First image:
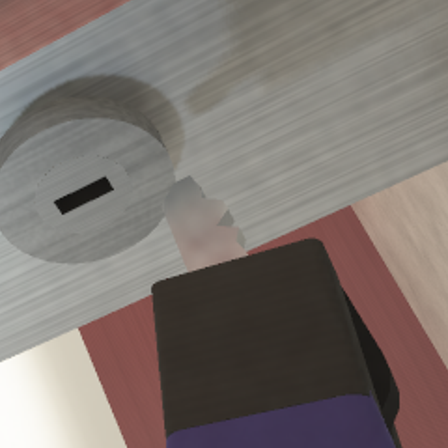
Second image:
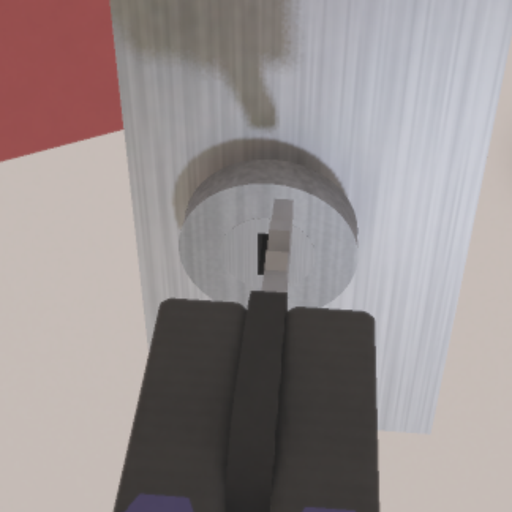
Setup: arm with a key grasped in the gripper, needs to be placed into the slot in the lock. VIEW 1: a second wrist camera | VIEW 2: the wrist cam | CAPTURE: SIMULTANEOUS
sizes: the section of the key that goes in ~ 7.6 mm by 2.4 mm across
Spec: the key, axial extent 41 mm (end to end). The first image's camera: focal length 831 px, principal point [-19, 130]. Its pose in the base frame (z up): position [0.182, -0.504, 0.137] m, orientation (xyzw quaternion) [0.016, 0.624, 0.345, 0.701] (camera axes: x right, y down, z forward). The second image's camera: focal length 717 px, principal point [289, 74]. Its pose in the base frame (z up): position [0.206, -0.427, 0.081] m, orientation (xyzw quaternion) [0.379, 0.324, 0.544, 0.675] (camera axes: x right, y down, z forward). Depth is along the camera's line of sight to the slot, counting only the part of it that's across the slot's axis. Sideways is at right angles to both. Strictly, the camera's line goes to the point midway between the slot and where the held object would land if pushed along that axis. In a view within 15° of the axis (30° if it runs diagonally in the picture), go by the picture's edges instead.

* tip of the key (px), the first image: [185, 185]
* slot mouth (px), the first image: [83, 195]
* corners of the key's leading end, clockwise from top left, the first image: [173, 183], [189, 175], [196, 187], [180, 195]
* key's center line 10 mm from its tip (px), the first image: [208, 236]
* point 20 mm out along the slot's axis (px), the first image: [115, 301]
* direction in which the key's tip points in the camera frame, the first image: [-0.09, -0.56, 0.82]
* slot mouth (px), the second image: [267, 254]
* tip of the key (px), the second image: [283, 206]
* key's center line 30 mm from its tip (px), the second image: [261, 422]
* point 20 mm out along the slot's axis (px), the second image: [252, 375]
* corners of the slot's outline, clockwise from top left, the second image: [257, 232], [278, 234], [277, 275], [257, 274]
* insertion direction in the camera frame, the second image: [0.06, -0.50, 0.86]
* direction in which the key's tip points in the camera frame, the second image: [0.06, -0.50, 0.86]
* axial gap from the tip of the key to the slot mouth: 4.5 mm
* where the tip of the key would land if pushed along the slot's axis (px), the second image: [286, 184]
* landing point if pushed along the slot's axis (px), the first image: [175, 165]
